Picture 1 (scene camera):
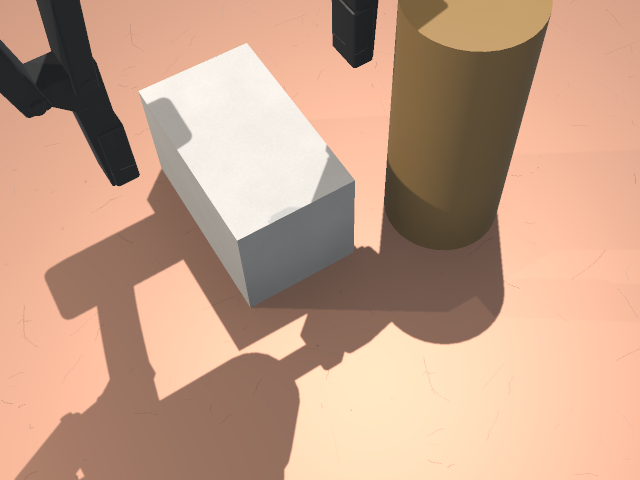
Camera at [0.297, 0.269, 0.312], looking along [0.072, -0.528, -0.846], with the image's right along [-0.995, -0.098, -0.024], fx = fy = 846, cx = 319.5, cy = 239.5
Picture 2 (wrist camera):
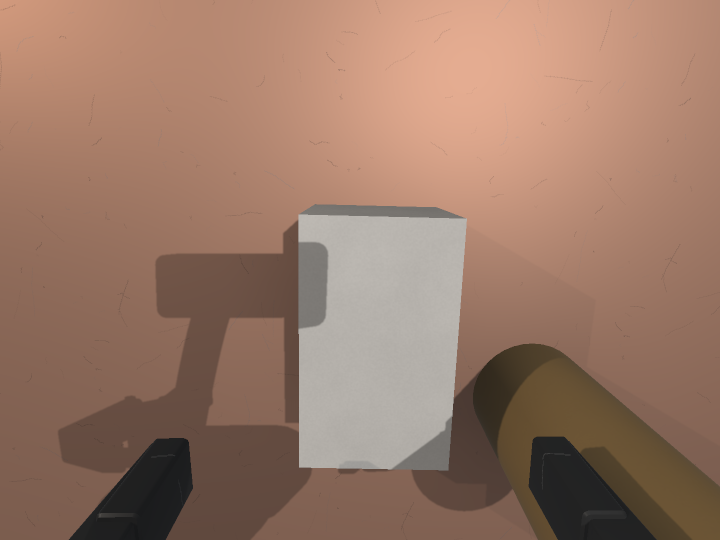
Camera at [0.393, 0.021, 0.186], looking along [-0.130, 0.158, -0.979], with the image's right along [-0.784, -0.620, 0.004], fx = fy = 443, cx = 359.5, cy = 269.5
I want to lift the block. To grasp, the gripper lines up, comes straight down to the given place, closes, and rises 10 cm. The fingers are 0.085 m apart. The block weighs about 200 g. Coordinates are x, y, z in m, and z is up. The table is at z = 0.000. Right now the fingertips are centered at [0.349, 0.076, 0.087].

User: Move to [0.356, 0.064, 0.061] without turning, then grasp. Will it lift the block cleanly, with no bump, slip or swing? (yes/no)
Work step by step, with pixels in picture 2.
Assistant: Open fingertips: [226, 366] and [507, 365]
Their height above the table: 0.061 m
Way in: clear.
Between the pads: nothing. They close 0.008 m short of it.
Answer: no
